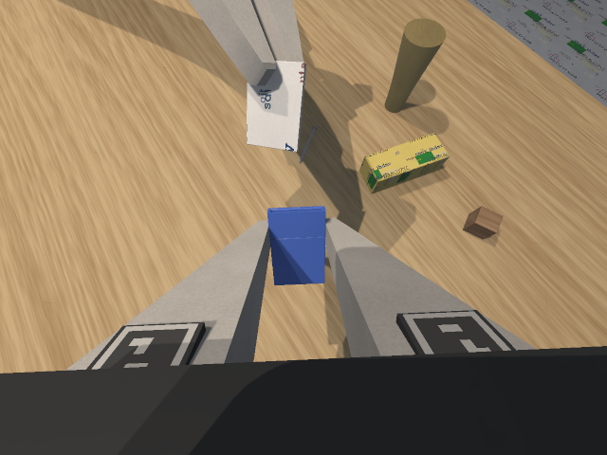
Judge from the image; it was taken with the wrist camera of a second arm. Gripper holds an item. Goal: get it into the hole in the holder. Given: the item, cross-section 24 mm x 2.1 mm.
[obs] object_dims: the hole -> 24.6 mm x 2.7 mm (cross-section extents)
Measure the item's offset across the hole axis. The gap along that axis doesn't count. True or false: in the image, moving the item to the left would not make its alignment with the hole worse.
False

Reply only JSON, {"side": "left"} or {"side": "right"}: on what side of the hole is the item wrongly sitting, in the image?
{"side": "left"}

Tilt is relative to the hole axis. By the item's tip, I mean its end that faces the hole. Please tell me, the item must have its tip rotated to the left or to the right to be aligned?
To the right.

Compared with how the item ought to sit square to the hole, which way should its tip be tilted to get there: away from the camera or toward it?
Away from the camera
